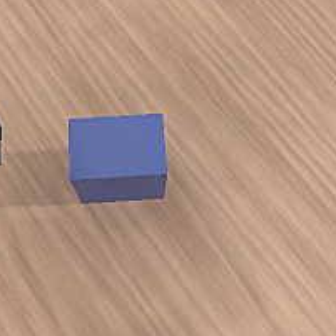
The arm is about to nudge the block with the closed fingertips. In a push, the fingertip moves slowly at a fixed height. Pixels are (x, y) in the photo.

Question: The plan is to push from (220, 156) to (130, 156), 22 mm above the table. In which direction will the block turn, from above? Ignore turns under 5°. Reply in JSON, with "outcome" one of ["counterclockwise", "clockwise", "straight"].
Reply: {"outcome": "straight"}
